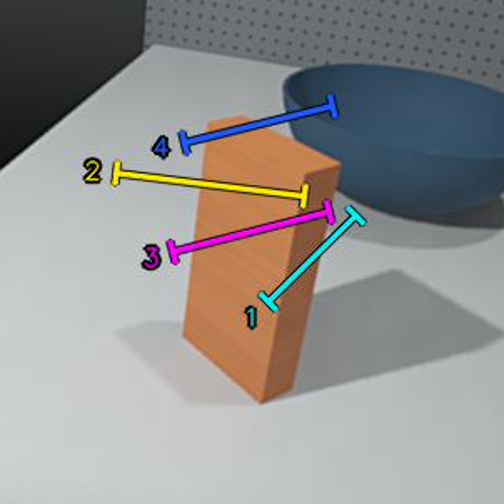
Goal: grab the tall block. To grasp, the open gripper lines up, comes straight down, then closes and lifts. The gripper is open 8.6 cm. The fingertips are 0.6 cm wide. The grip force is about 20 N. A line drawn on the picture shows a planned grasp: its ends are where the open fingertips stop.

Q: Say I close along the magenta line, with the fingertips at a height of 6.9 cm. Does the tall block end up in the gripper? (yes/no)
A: yes
